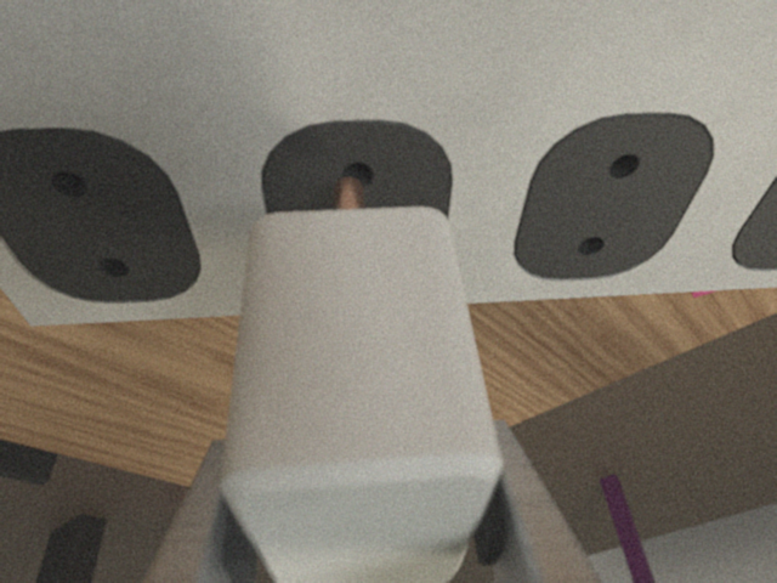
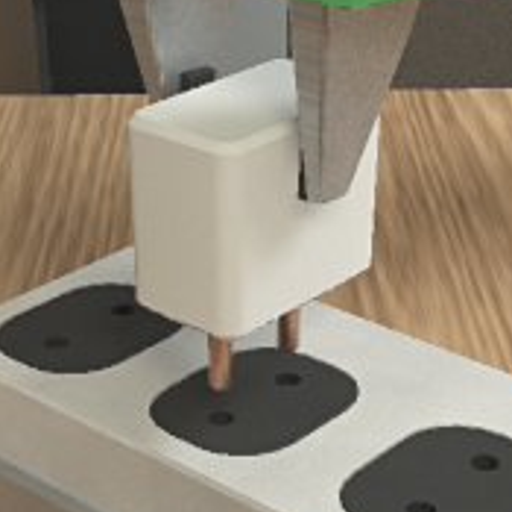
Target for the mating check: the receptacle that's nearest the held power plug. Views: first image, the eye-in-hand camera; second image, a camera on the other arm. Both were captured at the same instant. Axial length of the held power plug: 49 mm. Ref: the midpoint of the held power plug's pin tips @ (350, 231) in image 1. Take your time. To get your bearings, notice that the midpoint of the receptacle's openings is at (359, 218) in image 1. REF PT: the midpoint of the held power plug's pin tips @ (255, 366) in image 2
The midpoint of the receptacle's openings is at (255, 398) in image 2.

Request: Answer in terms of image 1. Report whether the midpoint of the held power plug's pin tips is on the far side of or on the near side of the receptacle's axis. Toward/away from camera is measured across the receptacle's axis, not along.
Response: Near side
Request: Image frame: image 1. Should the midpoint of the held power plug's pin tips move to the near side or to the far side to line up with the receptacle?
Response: Far side
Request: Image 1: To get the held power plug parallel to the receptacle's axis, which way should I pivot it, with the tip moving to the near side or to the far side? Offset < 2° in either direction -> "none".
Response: none
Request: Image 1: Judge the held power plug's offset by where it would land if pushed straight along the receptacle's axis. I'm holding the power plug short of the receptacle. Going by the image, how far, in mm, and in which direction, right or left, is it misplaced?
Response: 1.6 mm, left
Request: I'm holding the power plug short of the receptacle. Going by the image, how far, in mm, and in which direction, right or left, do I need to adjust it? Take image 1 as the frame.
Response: 1.6 mm, right
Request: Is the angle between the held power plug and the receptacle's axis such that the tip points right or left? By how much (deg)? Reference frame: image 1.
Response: Left, 0.2°
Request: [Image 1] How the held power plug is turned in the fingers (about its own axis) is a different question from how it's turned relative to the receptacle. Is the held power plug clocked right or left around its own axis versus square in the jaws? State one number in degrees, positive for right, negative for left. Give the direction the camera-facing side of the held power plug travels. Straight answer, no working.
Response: 0.0
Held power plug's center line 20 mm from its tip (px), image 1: (355, 329)
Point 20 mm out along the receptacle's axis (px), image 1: (365, 308)
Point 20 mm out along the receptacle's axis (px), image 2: (255, 299)
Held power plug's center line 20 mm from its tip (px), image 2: (255, 266)
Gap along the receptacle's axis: 5.2 mm
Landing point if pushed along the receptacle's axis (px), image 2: (255, 391)
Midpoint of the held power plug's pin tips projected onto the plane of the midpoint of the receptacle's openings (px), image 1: (349, 210)
